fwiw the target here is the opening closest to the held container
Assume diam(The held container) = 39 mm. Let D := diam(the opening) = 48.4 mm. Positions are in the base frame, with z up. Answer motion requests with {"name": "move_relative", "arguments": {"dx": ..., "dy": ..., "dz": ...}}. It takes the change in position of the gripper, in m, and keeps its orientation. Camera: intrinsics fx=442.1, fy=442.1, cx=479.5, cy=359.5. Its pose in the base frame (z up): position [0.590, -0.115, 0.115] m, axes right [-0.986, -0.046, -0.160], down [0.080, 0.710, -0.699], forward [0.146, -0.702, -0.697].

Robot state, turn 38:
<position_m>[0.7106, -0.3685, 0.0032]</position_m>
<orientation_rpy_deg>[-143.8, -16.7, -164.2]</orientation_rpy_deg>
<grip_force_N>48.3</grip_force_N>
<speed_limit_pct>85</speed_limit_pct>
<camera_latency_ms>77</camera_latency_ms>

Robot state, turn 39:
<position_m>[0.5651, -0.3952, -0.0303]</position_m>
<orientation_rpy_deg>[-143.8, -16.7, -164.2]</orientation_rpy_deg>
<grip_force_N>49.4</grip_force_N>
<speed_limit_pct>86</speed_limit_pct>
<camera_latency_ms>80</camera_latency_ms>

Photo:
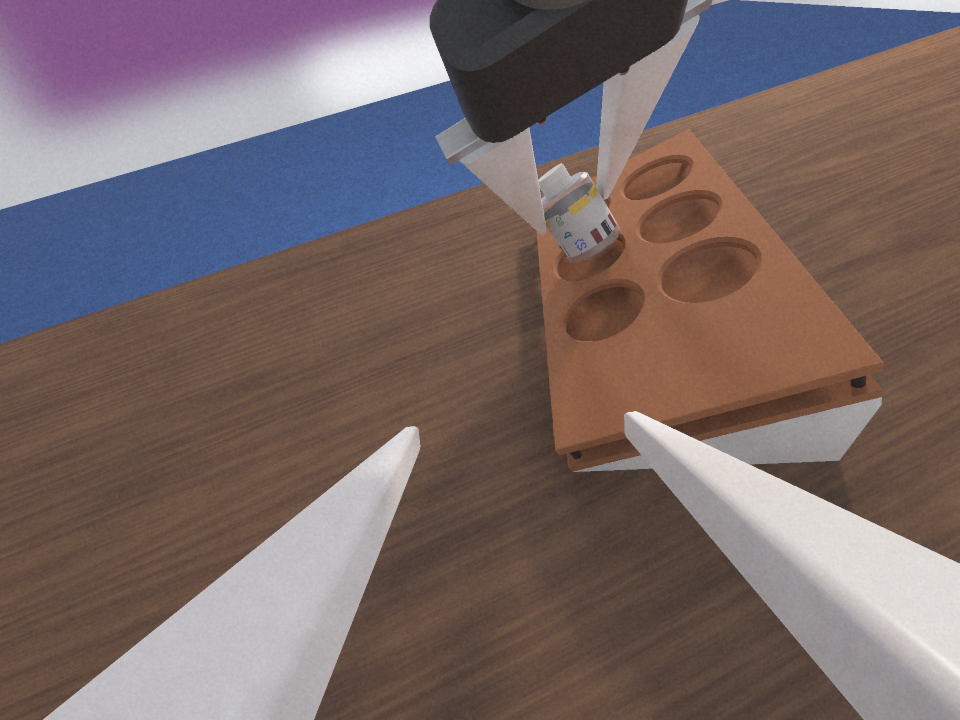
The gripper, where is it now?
[0.5651, -0.3952, -0.0303]

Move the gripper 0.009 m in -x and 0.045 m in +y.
{"name": "move_relative", "arguments": {"dx": -0.0090, "dy": 0.0450, "dz": 0.0000}}

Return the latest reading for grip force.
49.4 N

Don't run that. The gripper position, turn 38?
[0.7106, -0.3685, 0.0032]
